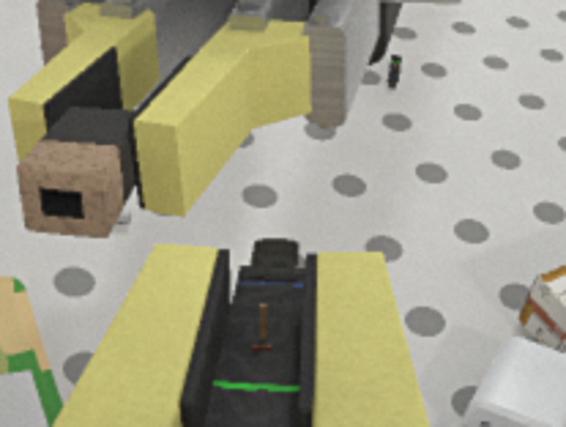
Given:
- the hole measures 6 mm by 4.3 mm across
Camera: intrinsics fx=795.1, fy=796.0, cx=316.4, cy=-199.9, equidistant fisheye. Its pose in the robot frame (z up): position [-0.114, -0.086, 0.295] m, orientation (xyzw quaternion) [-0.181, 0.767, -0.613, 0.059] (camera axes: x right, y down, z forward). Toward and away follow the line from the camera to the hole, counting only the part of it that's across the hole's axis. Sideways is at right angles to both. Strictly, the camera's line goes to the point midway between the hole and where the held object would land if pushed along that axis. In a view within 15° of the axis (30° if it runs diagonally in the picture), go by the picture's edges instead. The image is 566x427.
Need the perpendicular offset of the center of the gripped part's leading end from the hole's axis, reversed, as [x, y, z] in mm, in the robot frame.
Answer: [27.1, 9.7, -3.4]

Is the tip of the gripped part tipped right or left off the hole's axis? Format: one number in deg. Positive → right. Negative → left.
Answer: +1

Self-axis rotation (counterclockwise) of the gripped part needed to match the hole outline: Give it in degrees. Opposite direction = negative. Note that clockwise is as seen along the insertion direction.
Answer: +2

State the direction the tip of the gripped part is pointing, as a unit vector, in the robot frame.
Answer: [0.28, -0.91, -0.30]

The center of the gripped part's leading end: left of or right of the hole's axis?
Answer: Right

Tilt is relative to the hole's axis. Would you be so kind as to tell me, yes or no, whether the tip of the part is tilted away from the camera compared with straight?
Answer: Yes

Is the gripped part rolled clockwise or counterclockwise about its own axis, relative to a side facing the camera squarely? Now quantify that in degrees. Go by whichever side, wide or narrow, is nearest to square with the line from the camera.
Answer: Counterclockwise, 6 degrees

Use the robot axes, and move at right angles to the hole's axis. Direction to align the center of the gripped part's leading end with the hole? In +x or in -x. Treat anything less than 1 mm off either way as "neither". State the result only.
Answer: +x

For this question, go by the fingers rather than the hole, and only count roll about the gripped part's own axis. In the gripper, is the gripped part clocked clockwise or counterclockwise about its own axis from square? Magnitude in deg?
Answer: 0 degrees

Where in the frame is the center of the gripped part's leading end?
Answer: (277, 245)

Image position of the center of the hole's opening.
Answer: (61, 203)

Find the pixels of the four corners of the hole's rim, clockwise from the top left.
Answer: (38, 187), (81, 191), (84, 219), (42, 215)

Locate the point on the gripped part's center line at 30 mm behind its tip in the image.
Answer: (257, 397)

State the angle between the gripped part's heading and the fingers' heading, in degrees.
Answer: 2 degrees

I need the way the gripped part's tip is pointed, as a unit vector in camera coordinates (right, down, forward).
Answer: [0.02, 0.06, 1.00]

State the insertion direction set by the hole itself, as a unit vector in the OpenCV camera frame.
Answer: [0.01, 0.02, 1.00]

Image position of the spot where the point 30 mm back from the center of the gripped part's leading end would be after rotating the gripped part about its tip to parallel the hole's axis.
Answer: (258, 406)

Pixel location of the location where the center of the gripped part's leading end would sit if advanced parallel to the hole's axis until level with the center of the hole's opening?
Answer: (280, 222)
